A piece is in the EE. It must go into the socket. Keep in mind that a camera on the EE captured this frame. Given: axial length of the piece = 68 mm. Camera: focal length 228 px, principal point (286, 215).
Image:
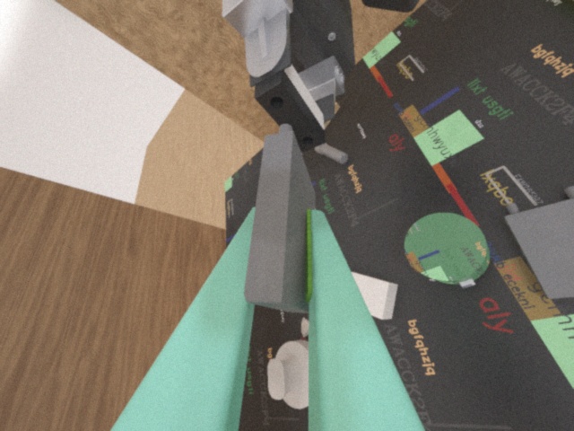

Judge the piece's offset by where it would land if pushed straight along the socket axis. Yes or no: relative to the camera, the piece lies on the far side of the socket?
No
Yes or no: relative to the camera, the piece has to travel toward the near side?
No
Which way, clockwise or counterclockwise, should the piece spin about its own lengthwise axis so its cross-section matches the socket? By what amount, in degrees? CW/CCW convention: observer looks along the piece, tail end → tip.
16° counterclockwise
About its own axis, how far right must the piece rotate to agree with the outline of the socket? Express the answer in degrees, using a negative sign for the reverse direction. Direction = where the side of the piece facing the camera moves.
-16
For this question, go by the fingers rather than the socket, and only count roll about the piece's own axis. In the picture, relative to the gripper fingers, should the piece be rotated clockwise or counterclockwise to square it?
It should be rotated clockwise.
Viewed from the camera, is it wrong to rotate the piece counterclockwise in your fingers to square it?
Yes
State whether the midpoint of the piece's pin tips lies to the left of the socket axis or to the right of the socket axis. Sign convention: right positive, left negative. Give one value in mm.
0.6
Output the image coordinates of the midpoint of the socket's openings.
(293, 123)
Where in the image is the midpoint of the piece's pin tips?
(295, 152)
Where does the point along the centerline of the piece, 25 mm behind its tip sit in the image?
(292, 199)
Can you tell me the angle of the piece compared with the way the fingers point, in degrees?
15
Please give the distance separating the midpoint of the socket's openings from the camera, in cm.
13.2 cm
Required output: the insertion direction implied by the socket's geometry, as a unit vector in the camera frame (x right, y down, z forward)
[0.00, -0.91, 0.41]
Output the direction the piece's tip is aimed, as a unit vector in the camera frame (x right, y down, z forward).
[0.06, -0.90, 0.43]
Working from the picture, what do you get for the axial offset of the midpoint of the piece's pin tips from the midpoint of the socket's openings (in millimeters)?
24.2
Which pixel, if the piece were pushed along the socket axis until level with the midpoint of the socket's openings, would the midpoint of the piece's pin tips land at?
(294, 115)
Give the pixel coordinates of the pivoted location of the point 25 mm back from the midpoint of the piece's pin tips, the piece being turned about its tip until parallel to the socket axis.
(296, 199)
